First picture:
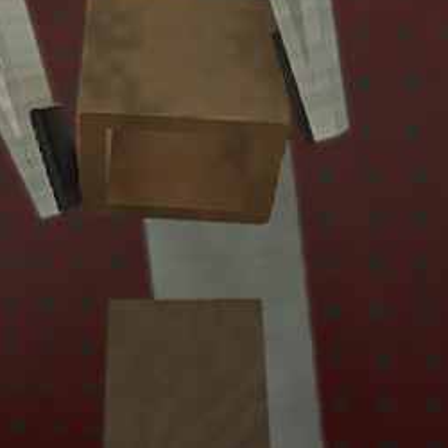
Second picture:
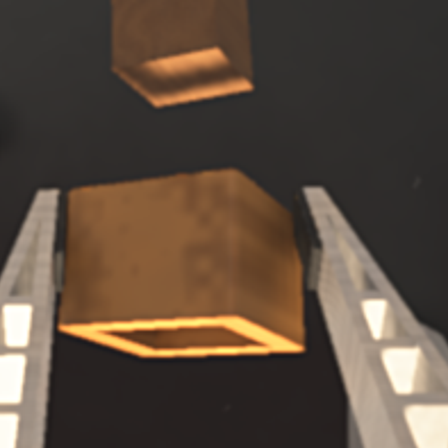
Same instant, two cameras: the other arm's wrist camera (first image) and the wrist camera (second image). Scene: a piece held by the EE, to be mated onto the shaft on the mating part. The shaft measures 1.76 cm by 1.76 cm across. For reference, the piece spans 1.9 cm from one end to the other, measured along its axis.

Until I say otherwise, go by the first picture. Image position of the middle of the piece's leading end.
(178, 172)

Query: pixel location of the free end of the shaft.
(185, 334)

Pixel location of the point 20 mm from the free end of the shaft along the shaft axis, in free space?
(183, 193)

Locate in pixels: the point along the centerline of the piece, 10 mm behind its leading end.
(181, 108)

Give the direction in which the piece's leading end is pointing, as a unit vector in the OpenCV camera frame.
[-0.05, 0.79, -0.61]

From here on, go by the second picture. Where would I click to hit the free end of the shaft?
(184, 79)

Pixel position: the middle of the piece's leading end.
(188, 205)

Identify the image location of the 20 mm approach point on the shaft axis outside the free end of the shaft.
(189, 198)

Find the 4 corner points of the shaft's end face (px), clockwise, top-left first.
(112, 69), (217, 48), (253, 88), (156, 105)

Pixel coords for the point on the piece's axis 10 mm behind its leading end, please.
(186, 271)

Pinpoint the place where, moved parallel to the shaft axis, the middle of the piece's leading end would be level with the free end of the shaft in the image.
(182, 73)

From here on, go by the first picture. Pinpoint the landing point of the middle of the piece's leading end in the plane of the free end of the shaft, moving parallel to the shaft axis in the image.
(180, 324)

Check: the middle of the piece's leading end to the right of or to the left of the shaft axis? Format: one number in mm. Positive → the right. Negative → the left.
-0.6

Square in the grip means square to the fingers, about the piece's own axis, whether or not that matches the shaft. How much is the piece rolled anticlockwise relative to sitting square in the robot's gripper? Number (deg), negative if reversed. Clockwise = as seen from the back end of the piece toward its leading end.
29.1

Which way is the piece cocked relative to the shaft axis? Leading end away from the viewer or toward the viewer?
Away

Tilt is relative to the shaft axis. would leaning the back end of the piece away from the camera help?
yes

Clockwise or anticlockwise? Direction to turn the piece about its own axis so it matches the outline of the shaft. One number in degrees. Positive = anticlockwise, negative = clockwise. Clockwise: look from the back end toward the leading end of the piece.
-3.4

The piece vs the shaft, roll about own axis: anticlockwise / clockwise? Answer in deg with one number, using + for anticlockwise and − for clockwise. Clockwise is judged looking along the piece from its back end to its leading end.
3.4

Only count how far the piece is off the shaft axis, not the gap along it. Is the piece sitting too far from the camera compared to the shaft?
No

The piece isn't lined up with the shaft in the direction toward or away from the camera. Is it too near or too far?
Too near
